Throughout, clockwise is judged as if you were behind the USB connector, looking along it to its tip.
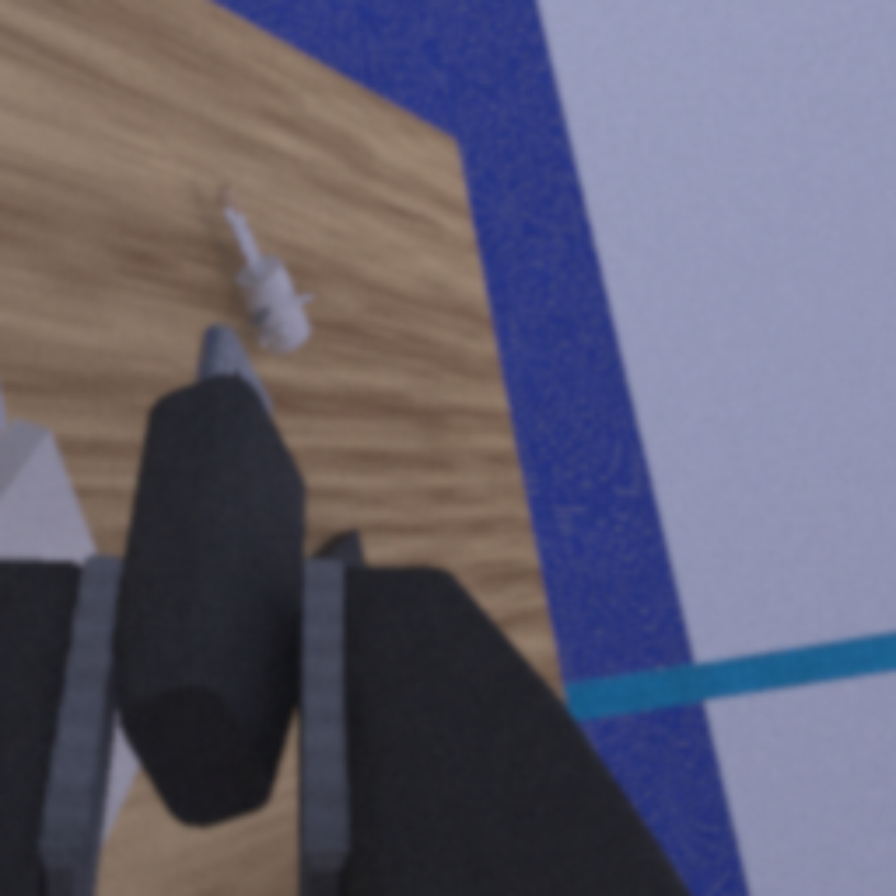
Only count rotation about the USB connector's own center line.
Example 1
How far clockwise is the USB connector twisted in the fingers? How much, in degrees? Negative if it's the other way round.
-25.6
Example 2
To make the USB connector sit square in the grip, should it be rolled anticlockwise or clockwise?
Clockwise
